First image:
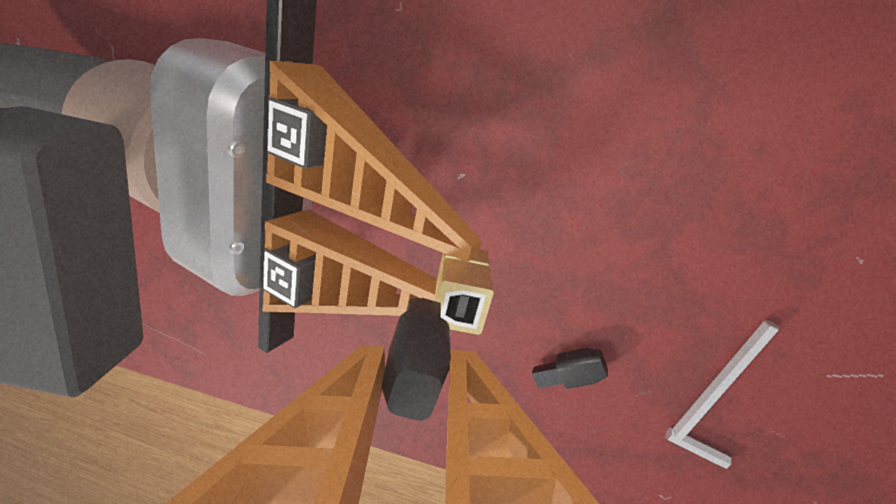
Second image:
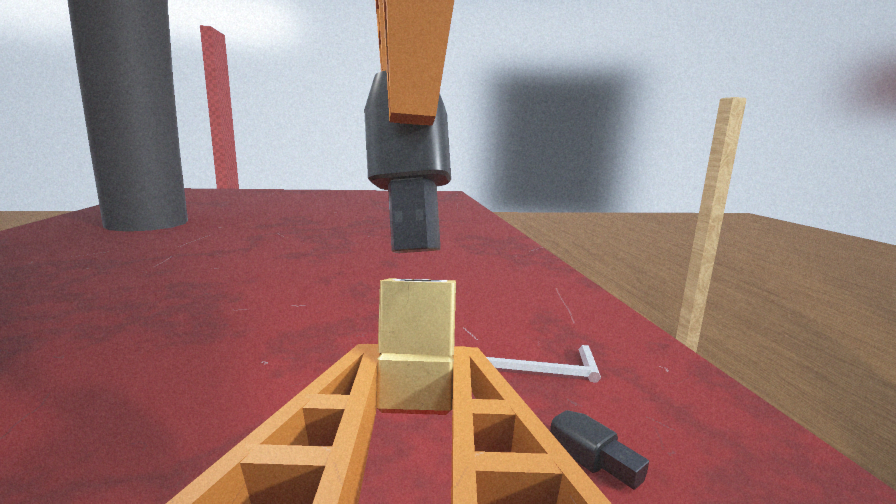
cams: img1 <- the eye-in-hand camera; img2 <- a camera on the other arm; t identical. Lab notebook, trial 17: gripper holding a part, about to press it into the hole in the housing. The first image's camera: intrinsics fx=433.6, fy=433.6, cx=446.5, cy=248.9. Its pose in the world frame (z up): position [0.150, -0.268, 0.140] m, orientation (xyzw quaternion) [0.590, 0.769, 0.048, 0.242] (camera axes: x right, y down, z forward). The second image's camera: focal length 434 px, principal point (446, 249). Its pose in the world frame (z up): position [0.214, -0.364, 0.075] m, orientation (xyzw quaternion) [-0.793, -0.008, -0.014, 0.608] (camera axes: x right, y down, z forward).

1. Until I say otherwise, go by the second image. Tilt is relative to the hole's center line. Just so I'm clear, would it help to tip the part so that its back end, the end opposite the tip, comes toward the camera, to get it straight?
Yes
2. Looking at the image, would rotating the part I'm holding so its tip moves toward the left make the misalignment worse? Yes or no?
No
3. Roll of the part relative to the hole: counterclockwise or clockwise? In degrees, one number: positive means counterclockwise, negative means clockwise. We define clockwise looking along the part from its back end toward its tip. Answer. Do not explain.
-6
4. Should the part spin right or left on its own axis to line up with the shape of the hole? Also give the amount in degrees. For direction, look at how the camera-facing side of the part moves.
right, 6°
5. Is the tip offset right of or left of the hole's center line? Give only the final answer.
left
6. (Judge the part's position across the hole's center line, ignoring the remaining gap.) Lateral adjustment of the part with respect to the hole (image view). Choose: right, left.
Right
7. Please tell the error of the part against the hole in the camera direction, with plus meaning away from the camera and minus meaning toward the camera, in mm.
-10.1 mm
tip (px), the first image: (421, 312)
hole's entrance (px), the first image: (462, 308)
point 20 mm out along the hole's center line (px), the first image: (462, 360)
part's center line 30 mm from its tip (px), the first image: (414, 394)
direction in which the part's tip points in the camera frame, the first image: [-0.01, -0.35, 0.94]
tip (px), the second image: (415, 251)
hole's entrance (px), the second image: (420, 280)
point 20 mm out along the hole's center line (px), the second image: (423, 179)
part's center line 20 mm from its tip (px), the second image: (408, 137)
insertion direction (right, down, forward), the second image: [-0.03, 1.00, -0.04]
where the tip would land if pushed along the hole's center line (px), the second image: (414, 282)
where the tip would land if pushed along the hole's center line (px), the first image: (423, 299)
